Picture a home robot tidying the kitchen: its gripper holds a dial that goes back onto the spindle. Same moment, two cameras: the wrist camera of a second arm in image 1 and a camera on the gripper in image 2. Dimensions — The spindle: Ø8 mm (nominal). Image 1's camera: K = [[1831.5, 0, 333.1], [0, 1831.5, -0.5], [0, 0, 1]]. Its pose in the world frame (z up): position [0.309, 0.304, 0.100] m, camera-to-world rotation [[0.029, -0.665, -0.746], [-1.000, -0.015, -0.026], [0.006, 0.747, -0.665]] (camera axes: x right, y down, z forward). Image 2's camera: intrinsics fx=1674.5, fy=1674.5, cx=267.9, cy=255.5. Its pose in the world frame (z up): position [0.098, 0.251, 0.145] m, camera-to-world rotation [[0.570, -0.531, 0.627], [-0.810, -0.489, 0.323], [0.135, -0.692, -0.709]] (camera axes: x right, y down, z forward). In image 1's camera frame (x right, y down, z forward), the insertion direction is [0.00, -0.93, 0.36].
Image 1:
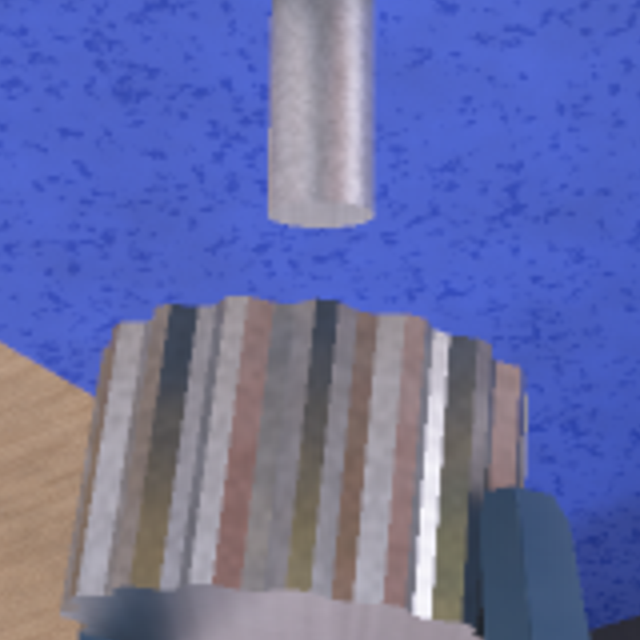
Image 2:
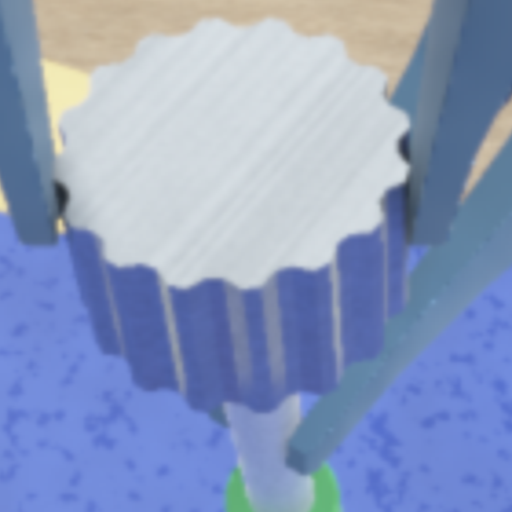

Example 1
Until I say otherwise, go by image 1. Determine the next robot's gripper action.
Swing the dial's tail end 5° right and 9° to the far side, pivoting on its leading end. Shift the dial 2 mm to the far side. Then guide it straight on.
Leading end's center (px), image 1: (315, 374)
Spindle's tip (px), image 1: (321, 215)
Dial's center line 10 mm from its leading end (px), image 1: (301, 514)
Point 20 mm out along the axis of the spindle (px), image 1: (319, 490)
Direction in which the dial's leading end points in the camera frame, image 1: [0.09, -0.86, 0.50]
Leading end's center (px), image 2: (245, 275)
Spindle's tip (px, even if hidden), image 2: (249, 344)
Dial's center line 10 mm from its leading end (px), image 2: (237, 207)
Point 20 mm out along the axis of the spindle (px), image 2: (230, 250)
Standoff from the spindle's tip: 12 mm
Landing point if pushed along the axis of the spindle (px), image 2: (256, 330)
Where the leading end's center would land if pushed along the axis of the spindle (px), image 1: (316, 209)
